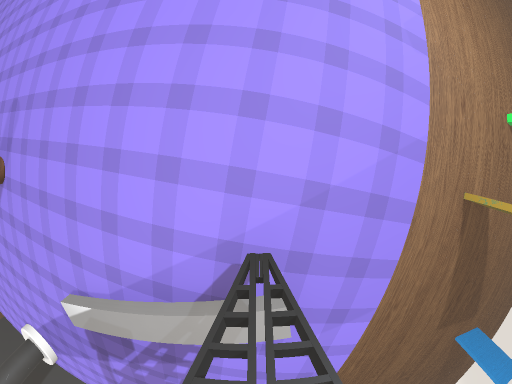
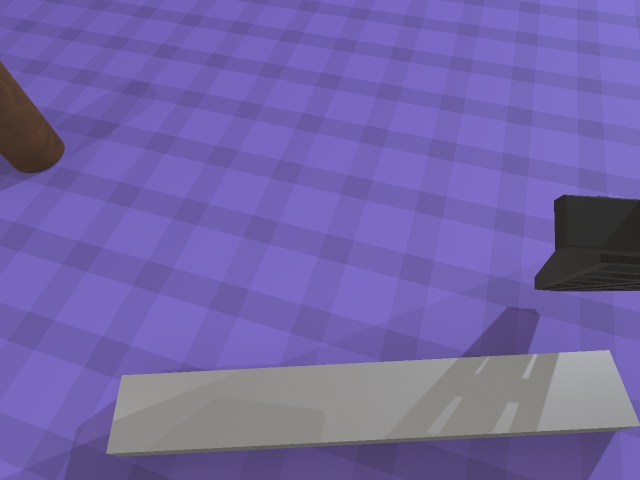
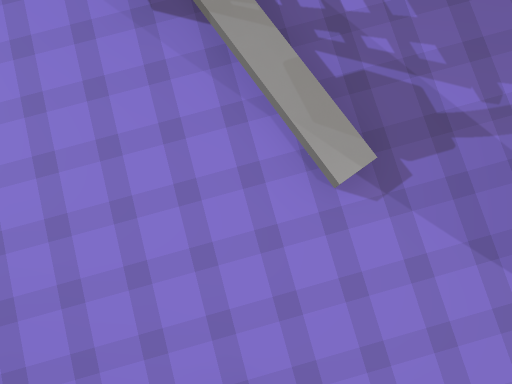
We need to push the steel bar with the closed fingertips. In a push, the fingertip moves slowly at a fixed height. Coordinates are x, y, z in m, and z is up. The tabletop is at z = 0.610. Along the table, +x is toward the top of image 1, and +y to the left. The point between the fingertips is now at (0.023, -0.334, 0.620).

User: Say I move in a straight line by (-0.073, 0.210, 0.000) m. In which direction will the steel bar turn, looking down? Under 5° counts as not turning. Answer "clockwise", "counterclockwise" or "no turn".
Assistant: no turn
